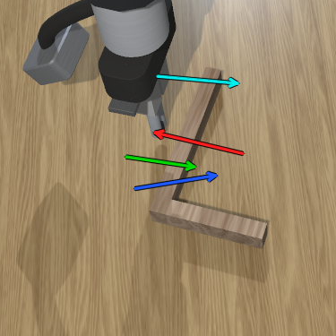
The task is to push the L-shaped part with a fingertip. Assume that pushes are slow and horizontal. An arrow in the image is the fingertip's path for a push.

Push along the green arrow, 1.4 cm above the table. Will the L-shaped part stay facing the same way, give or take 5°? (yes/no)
yes
